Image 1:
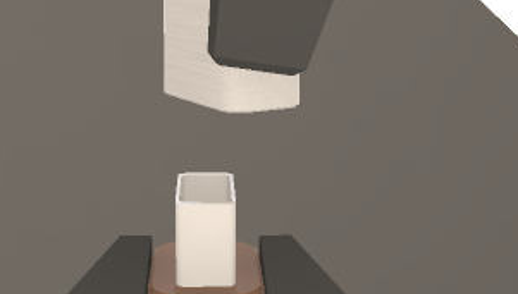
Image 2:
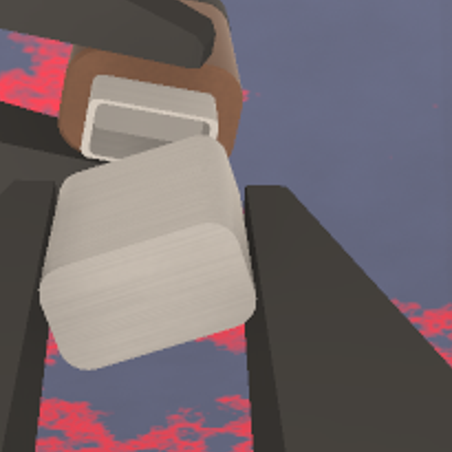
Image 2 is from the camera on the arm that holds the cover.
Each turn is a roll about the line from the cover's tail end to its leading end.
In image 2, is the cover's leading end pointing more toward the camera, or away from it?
Away

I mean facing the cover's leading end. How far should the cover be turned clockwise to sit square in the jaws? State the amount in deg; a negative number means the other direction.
-20
